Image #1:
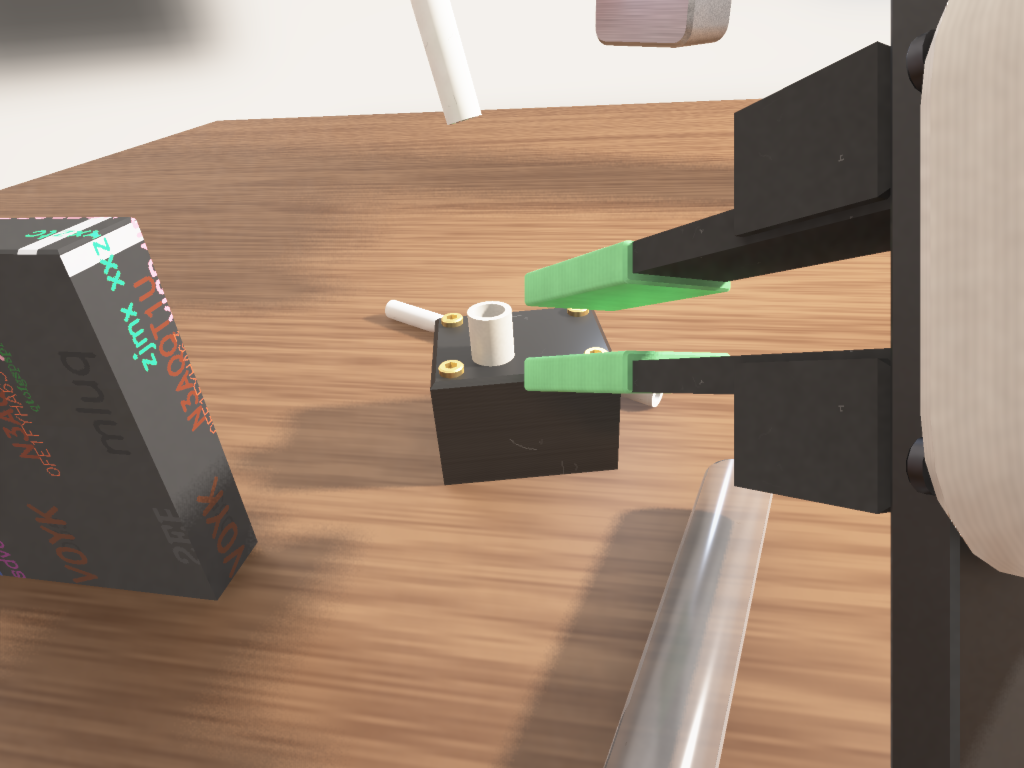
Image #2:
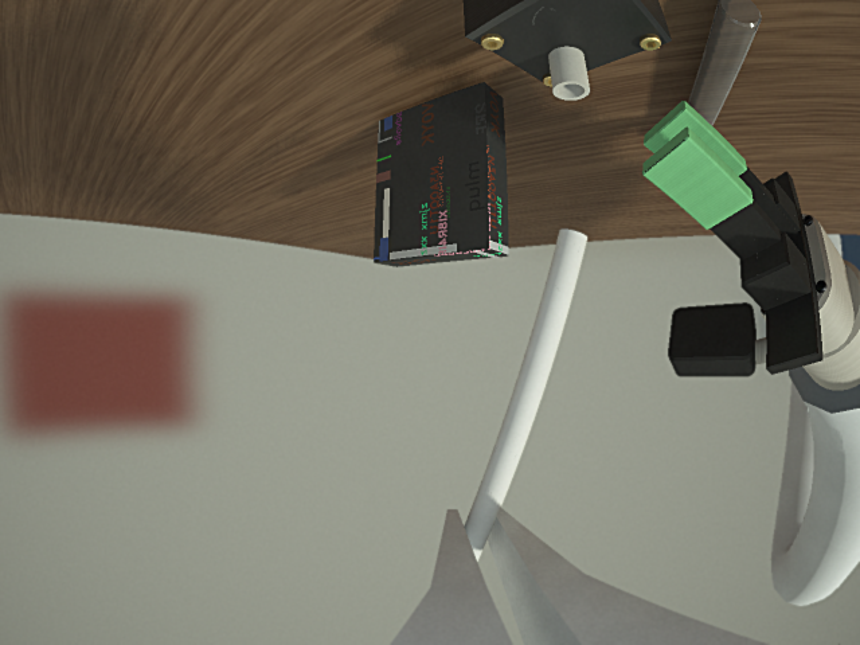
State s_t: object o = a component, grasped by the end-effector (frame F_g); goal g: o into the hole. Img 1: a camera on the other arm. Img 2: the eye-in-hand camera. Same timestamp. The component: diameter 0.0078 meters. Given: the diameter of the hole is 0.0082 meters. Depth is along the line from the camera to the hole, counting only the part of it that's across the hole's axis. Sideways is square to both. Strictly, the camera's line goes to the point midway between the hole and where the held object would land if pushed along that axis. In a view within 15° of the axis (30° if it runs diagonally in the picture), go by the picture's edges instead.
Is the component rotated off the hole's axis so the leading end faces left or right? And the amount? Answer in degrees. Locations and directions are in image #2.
right, 16 degrees
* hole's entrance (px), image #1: x=489, y=310
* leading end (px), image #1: x=464, y=120
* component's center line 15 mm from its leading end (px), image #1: x=443, y=46
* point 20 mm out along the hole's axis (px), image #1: x=482, y=233
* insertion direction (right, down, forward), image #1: [0.06, 0.85, 0.52]
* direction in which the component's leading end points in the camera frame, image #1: [0.28, 0.89, 0.36]
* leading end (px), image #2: x=573, y=234
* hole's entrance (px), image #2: x=571, y=91
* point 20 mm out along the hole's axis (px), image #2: x=578, y=150
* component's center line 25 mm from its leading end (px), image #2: x=549, y=324
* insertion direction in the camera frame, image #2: [0.02, -1.00, -0.01]
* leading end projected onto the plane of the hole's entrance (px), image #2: x=561, y=89
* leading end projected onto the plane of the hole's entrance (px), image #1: x=481, y=306
